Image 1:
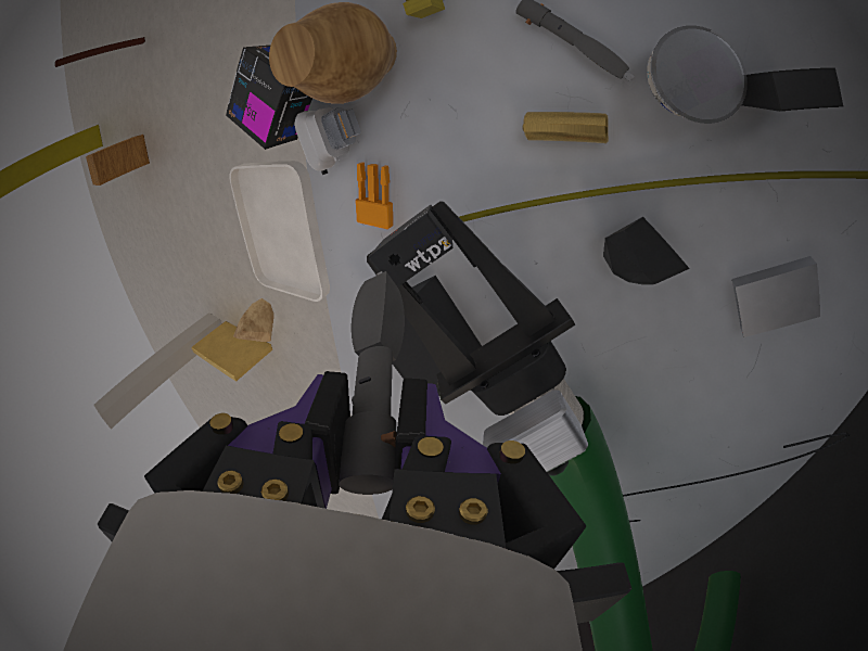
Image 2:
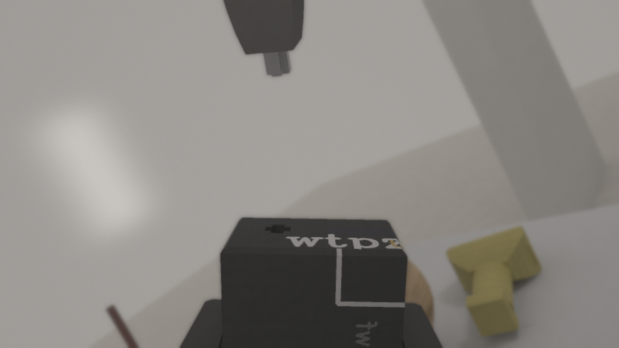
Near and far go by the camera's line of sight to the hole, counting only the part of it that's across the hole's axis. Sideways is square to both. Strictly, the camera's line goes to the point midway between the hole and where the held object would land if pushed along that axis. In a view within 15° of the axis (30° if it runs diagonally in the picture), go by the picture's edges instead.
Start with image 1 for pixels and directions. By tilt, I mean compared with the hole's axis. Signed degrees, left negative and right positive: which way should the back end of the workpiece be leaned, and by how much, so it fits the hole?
-13°
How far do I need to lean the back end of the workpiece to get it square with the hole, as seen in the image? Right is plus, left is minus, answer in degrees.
-13°
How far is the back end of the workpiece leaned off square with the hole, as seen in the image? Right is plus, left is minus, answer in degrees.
13°
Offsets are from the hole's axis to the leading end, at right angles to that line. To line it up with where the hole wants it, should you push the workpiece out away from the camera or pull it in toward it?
Push out
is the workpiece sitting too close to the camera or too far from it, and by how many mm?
too close to the camera, 0.6 mm
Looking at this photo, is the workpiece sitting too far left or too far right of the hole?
It's sitting too far left.
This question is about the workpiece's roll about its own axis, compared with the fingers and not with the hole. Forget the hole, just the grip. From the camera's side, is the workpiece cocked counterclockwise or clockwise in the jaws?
counterclockwise
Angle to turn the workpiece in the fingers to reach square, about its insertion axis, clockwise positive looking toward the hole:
+31°
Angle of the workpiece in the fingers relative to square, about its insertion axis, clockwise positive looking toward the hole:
-31°
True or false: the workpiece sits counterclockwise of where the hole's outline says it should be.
False.
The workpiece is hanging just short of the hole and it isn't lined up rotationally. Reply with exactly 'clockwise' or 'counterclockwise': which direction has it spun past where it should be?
clockwise
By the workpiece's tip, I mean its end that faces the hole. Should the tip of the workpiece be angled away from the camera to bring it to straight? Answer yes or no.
yes
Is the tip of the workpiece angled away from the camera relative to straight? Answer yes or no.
no
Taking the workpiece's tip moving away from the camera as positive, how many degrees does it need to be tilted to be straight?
15°
